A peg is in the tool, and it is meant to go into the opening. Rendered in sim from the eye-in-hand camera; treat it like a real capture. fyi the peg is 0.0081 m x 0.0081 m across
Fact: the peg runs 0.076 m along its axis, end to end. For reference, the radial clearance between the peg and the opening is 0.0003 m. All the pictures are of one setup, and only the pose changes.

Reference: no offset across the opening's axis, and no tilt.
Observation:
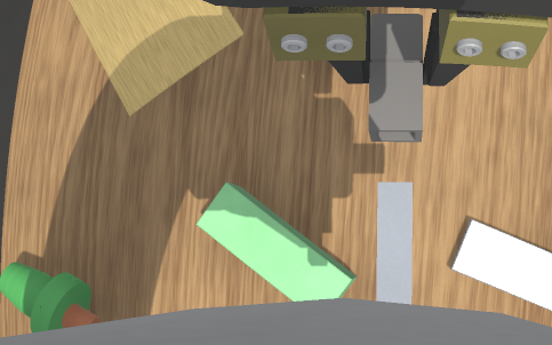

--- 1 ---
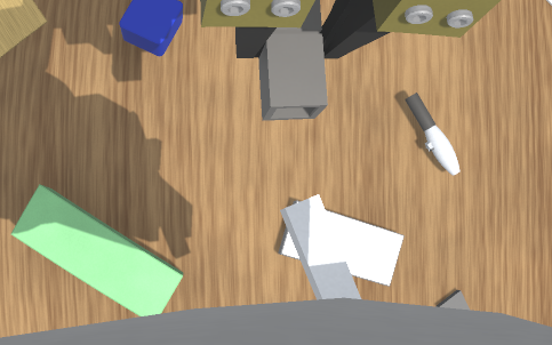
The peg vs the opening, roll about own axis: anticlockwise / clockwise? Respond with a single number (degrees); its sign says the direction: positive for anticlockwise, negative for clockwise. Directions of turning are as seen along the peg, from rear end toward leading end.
2

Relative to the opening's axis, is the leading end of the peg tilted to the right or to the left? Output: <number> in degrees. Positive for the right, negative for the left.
-17

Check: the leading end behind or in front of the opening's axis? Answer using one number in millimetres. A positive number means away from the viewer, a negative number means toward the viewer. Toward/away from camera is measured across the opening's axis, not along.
2
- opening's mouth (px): [293, 113]

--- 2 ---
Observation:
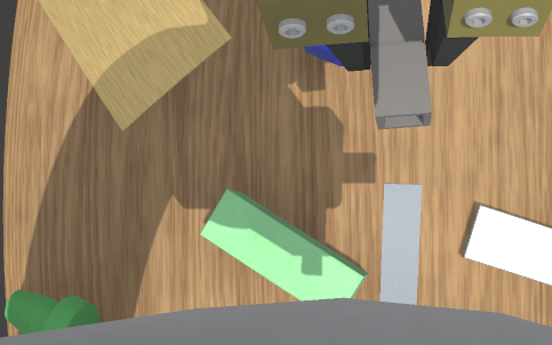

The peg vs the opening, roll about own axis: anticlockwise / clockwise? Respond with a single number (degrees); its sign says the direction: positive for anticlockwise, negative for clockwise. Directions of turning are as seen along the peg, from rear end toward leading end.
-1

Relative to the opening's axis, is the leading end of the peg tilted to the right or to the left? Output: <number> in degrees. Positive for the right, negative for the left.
7

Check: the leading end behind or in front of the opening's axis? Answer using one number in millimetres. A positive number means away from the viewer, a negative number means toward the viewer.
-3
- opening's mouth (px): [403, 121]

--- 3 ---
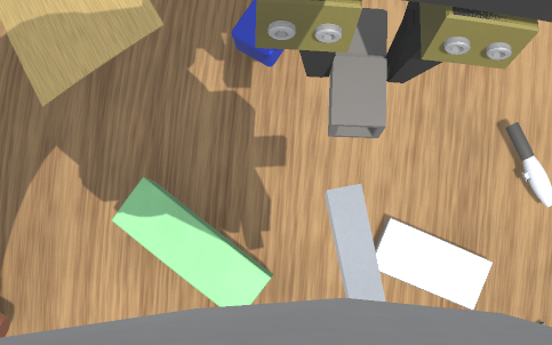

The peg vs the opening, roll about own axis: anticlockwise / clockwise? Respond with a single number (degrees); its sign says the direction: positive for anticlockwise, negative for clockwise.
0

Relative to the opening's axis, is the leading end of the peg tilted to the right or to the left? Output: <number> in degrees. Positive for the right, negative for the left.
-12
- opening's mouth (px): [355, 131]

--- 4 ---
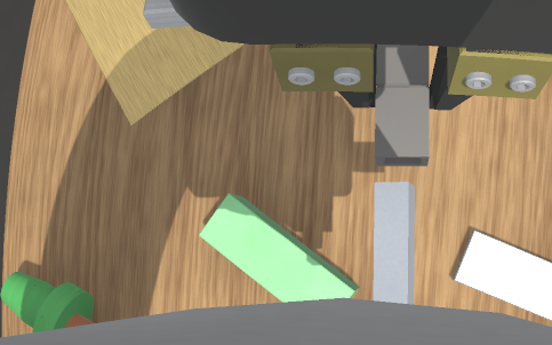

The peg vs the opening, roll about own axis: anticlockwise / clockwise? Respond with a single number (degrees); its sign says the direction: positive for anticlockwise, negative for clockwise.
11

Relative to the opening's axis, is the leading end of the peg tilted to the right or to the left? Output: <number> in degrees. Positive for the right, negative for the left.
0

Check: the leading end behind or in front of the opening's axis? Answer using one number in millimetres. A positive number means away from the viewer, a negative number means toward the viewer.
0
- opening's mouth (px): [402, 161]
